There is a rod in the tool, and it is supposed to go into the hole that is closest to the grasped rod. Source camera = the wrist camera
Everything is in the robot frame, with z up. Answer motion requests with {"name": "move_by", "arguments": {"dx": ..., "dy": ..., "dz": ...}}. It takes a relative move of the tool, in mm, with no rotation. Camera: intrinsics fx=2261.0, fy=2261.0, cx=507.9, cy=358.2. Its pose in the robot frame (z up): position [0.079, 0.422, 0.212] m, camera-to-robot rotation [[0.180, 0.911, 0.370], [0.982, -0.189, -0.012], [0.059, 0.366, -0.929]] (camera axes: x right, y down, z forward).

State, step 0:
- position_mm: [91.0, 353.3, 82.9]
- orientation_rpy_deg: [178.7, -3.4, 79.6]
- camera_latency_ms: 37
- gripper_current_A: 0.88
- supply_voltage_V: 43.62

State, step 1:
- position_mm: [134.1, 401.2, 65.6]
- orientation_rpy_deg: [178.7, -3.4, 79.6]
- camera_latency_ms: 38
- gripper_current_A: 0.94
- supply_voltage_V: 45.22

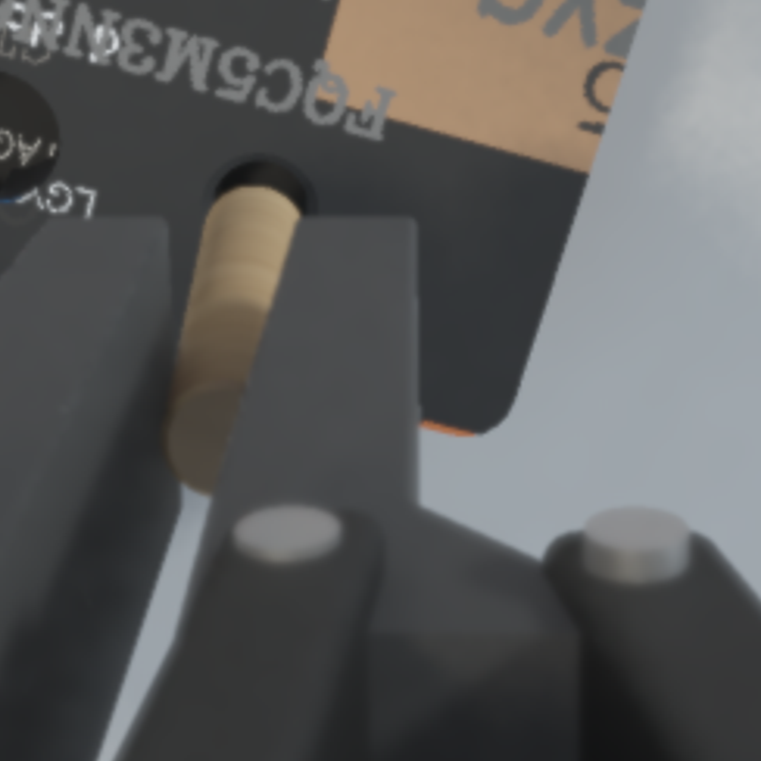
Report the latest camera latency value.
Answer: 38 ms
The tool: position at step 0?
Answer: [91.0, 353.3, 82.9]
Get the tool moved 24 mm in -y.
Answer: {"name": "move_by", "arguments": {"dx": 0.0, "dy": -24.0, "dz": 0.0}}
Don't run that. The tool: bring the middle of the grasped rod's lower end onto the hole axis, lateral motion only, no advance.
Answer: {"name": "move_by", "arguments": {"dx": 1.5, "dy": -0.3, "dz": 0.0}}
